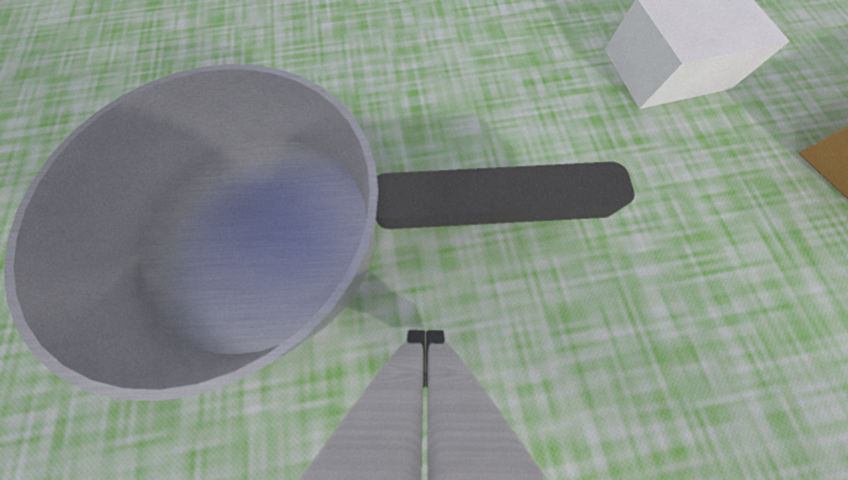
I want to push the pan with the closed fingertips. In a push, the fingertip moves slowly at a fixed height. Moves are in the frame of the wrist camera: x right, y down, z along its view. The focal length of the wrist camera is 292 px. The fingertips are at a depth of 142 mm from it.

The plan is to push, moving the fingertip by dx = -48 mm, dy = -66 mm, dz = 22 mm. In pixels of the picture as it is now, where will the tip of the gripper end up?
[339, 206]

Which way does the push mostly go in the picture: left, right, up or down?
up

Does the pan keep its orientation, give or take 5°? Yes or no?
No
